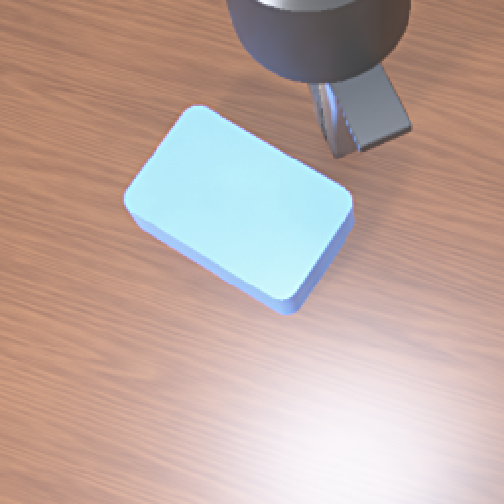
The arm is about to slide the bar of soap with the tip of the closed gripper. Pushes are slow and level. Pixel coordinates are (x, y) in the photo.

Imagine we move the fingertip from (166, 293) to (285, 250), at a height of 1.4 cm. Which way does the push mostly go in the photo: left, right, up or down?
right

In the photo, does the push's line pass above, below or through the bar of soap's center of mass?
Below it

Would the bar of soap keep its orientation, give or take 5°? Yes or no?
No
